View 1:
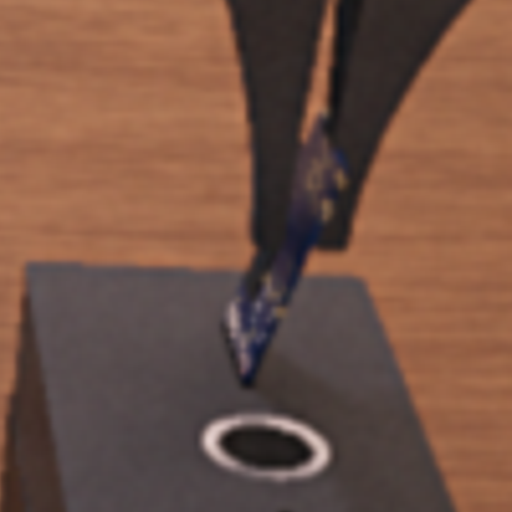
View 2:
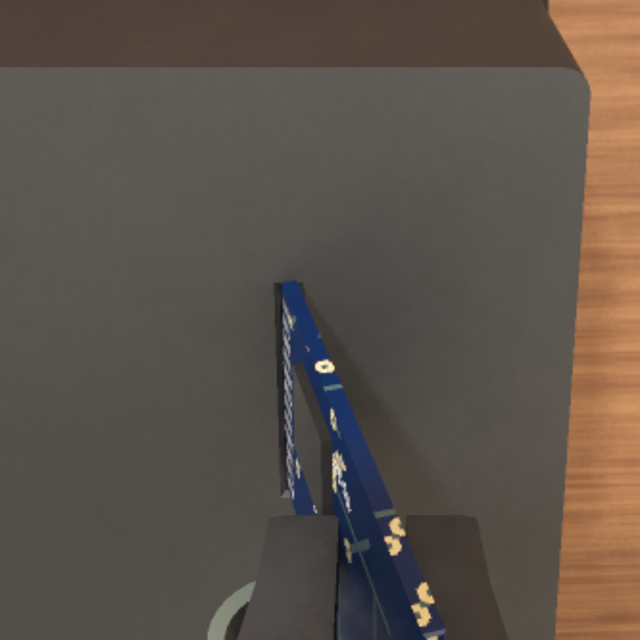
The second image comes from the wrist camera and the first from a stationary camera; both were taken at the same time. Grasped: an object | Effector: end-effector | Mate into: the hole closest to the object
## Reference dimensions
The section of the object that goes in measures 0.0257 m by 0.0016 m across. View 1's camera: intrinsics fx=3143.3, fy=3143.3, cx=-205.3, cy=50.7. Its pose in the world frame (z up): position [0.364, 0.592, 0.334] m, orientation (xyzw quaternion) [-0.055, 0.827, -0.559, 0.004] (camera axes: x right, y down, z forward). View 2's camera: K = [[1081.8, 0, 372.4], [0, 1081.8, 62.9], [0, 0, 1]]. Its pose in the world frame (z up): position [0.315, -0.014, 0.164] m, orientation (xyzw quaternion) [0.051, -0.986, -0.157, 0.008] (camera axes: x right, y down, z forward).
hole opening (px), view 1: [238, 355]
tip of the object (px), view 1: [238, 349]
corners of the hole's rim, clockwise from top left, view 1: [224, 323], [234, 324], [253, 388], [243, 388]
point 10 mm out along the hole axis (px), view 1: [244, 308]
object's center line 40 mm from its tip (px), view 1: [320, 168]
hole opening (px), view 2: [291, 393]
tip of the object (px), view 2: [291, 385]
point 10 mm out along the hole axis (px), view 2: [284, 454]
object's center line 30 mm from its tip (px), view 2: [366, 596]
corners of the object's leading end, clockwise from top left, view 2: [281, 281], [296, 279], [300, 481], [286, 484]
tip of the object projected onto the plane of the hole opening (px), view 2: [291, 382]
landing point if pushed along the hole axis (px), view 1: [237, 352]

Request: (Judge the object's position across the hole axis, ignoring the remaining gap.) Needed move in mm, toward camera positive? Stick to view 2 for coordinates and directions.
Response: -1 mm

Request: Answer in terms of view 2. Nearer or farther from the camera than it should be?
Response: nearer

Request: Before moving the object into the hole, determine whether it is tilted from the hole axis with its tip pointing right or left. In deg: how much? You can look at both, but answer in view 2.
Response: left, 16°

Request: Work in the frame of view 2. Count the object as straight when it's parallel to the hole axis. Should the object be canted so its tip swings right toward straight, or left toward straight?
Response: Right

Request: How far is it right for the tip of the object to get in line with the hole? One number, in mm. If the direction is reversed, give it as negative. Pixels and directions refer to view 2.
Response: 0
